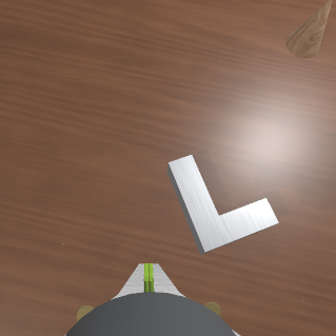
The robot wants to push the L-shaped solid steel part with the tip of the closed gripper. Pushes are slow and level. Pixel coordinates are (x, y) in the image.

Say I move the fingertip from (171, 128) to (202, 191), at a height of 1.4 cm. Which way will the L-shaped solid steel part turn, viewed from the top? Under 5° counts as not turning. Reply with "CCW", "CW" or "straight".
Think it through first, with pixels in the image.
In the image, it goes mostly down.
The center of mass is at (213, 210).
The push's line passes through the center of mass.
Pushing down, through the center of mass, slides it with almost no turn.
Answer: straight
